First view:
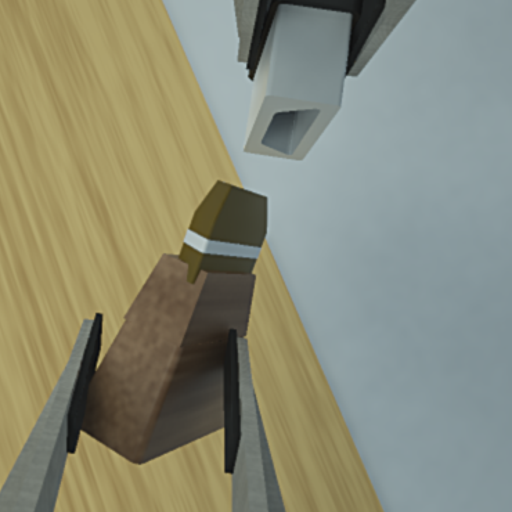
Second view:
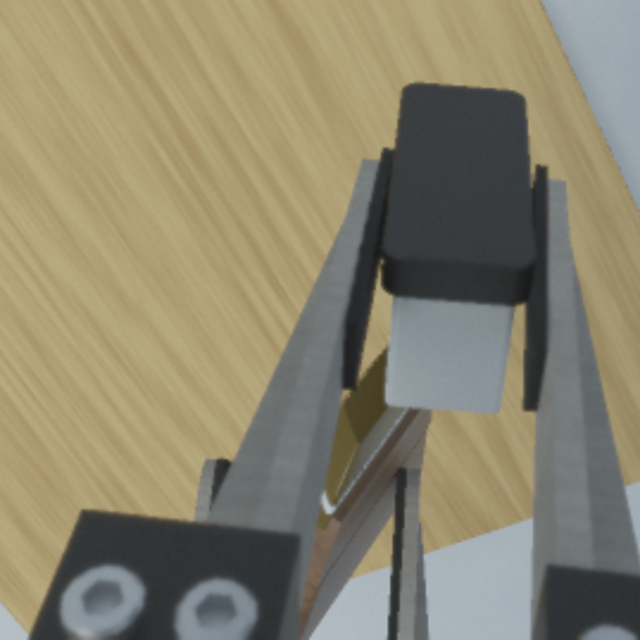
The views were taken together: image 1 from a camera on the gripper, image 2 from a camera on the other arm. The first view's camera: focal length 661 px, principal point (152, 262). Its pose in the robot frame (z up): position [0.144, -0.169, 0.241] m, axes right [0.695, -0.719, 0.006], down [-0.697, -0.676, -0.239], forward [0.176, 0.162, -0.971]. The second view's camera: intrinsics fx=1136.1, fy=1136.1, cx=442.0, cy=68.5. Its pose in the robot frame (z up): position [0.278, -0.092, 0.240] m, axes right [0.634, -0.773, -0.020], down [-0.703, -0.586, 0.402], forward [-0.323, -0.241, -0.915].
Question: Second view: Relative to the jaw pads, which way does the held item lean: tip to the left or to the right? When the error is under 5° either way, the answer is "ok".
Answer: right
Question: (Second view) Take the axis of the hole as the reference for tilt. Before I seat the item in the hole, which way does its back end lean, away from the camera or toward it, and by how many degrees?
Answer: Away from the camera, by 16 degrees.
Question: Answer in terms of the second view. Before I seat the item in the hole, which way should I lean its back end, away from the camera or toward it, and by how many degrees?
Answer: Toward the camera, by 16 degrees.
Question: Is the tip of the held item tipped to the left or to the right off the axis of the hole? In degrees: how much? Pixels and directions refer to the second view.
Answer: right, 11°
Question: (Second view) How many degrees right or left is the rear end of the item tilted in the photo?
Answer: 11° left.
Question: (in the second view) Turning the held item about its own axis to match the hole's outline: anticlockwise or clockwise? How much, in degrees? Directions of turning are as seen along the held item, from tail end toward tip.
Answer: clockwise, 27°
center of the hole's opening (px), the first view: (286, 131)
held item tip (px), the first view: (240, 187)
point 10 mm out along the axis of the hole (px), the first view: (279, 178)
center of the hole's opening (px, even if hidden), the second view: (446, 311)
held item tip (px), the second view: (384, 380)
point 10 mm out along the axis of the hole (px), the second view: (440, 366)
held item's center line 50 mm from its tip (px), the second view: (323, 518)
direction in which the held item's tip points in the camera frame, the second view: [0.25, -0.66, -0.71]
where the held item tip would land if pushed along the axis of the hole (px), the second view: (389, 307)
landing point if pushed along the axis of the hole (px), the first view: (250, 126)
